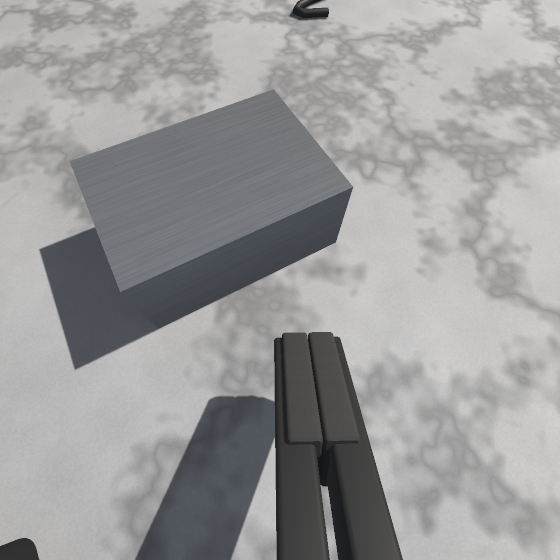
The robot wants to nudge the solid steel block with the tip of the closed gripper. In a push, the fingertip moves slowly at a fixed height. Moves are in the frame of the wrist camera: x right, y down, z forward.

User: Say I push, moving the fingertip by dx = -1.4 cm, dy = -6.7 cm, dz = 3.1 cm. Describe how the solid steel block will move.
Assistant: It slides, and turns counterclockwise by about 35° (seen from above).

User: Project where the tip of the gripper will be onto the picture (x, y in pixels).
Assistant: (264, 166)

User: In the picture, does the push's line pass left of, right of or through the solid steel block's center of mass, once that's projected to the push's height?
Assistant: Right of it
